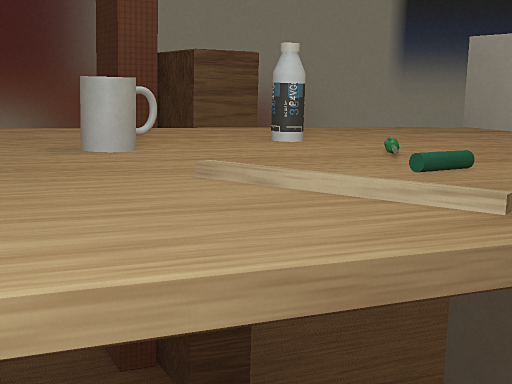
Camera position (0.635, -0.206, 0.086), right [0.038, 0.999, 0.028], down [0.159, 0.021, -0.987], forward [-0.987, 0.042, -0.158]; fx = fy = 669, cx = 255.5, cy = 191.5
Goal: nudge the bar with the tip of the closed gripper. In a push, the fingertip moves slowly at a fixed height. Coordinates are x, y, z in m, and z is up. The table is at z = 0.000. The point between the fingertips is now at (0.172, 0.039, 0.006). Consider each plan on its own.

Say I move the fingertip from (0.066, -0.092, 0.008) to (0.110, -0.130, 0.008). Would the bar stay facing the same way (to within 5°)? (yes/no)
no

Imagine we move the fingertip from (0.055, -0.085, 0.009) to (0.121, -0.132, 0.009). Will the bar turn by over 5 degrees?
Yes

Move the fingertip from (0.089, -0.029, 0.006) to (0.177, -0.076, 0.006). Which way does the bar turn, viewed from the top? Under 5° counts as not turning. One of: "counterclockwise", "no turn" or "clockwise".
clockwise

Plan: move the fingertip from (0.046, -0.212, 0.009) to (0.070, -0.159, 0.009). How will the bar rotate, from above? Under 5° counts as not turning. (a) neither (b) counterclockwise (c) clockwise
a

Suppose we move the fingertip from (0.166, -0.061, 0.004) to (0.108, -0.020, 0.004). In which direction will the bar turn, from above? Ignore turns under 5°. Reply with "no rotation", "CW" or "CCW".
CCW

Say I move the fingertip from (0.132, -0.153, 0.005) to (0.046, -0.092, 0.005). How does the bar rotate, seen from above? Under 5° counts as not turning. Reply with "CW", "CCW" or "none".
CW
